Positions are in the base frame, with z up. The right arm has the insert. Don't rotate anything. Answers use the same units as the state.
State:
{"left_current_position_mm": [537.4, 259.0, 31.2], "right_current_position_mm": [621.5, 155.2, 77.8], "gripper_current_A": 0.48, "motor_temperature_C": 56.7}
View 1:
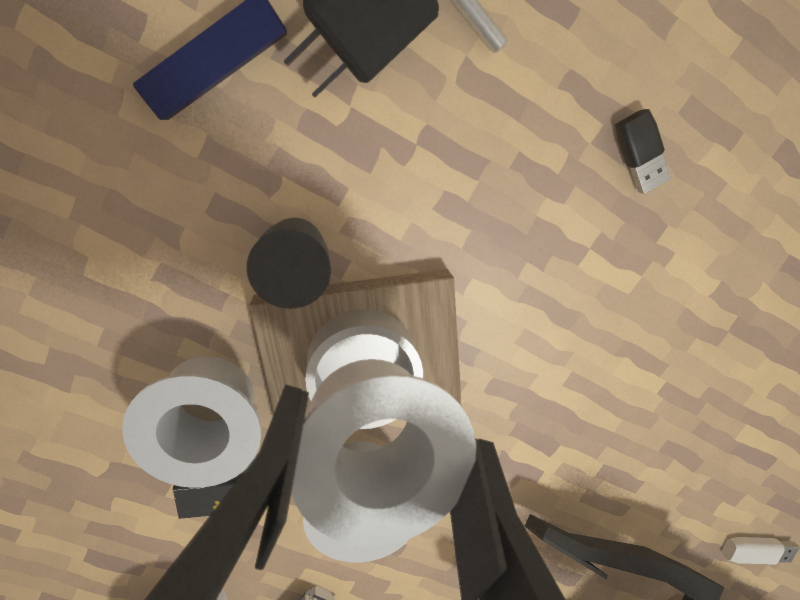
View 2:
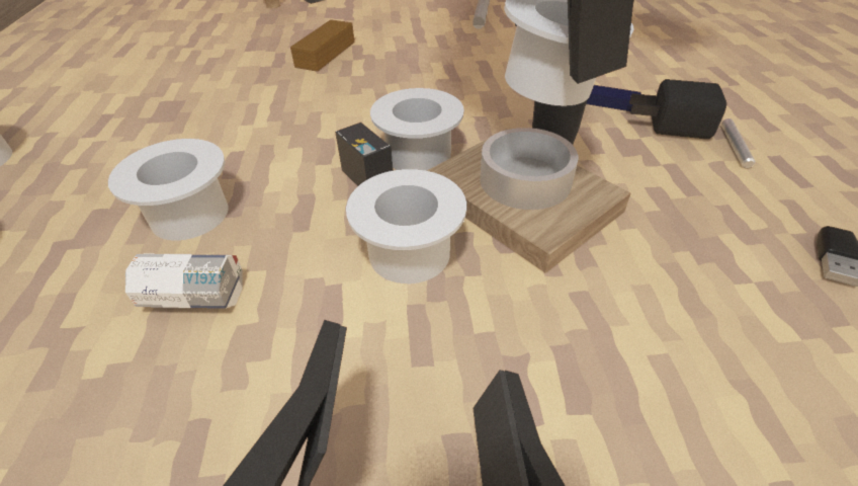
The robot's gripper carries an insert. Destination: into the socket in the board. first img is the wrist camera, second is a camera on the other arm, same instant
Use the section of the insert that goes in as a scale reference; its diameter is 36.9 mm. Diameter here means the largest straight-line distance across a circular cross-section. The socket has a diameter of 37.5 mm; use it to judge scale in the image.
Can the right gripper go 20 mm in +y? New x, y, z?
[621.5, 175.2, 77.8]
